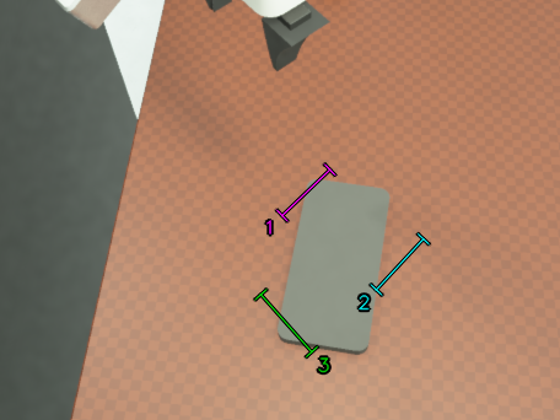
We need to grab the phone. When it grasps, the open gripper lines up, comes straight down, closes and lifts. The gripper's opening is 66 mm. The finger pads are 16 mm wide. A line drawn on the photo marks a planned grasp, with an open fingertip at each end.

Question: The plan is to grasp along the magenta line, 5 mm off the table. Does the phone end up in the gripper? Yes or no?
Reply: No
